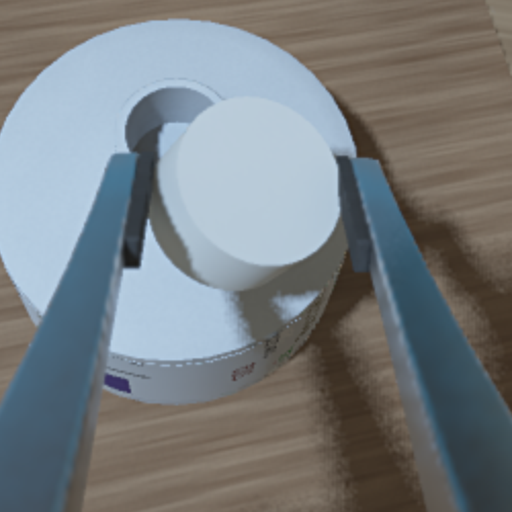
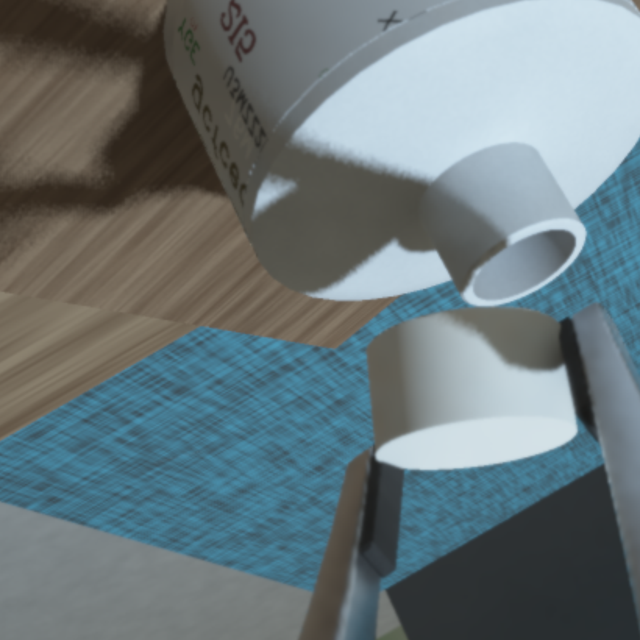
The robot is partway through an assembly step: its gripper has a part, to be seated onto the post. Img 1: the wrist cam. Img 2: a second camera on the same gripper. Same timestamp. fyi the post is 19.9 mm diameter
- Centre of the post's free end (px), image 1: x=175, y=130
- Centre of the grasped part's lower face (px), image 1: x=226, y=209
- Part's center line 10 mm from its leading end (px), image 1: x=252, y=186
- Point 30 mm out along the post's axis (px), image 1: x=170, y=35
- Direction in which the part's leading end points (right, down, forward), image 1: [-0.43, 0.42, 0.80]
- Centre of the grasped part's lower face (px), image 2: x=464, y=340
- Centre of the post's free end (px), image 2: x=525, y=265
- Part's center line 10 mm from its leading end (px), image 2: x=474, y=418
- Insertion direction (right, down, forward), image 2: [-0.46, -0.80, 0.39]
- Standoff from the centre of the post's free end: 12.4 mm
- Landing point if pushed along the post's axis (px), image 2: x=422, y=260
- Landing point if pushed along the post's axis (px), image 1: x=224, y=239

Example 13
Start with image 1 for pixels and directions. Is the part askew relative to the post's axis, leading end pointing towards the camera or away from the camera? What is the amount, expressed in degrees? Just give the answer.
Away, 2°

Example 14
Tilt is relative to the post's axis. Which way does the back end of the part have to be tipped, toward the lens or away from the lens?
Away from the lens

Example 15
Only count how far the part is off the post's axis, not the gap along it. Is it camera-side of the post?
Yes.

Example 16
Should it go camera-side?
No.

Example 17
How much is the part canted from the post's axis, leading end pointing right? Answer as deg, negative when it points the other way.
-20

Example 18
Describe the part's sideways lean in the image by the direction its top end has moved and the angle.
Right, 20°

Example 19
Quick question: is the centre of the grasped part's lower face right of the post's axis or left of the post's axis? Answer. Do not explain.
Right

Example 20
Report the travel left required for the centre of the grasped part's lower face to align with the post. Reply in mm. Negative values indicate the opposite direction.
+7.8

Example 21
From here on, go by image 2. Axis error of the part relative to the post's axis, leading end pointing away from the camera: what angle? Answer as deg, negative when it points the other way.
-2

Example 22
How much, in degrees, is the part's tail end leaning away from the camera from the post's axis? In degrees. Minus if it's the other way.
+2

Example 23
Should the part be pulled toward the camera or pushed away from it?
pushed

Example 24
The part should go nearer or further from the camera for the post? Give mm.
Further, 16.6 mm.
